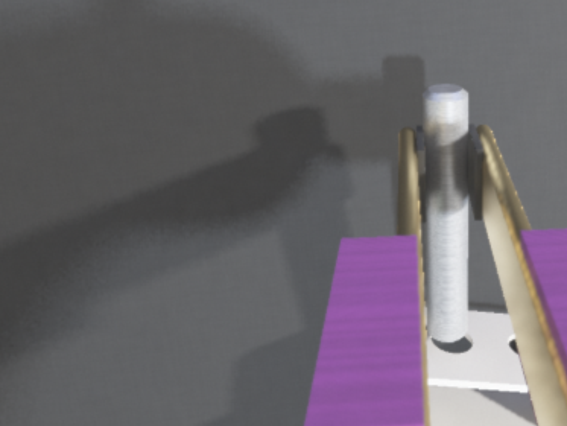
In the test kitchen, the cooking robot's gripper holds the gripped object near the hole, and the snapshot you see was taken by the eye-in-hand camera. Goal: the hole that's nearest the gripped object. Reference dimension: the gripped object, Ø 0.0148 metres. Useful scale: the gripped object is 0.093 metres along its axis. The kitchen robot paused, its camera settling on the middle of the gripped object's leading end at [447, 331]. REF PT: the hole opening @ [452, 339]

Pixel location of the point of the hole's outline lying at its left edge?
[430, 335]
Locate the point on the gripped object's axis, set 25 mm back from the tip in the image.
[446, 273]
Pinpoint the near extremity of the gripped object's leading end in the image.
[445, 342]
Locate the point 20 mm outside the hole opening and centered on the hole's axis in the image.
[459, 290]
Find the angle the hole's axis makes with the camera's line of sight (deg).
56
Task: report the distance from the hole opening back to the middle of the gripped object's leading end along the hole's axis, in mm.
5.1
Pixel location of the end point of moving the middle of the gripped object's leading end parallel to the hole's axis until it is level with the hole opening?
[445, 344]
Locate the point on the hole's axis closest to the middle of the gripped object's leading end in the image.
[453, 327]
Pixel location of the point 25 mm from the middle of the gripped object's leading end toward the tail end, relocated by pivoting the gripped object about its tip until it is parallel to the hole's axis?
[457, 268]
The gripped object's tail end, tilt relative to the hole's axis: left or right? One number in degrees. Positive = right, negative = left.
-8
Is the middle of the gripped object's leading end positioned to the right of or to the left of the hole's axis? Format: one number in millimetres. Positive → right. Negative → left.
-2.2
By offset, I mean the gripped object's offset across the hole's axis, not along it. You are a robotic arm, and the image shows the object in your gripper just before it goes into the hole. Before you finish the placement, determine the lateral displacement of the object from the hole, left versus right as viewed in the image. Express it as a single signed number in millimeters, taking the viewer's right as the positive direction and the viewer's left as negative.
-2.2 mm
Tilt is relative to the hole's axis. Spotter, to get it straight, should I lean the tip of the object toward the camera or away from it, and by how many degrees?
Toward the camera, 8°
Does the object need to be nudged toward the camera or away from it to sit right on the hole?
Away from it
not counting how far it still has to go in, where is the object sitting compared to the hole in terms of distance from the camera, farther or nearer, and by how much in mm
nearer, 3.6 mm
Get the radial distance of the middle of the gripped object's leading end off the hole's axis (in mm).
4.2
